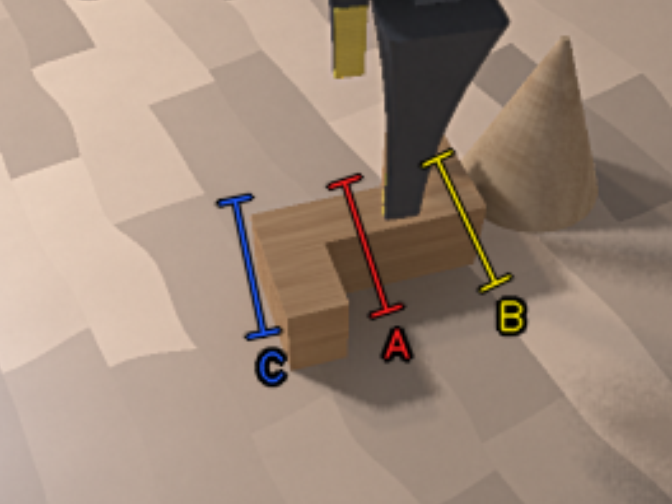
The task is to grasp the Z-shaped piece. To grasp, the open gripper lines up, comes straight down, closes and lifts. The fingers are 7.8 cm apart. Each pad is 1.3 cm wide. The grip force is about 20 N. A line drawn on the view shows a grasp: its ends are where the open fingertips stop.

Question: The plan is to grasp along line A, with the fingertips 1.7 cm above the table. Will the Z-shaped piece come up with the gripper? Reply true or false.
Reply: true
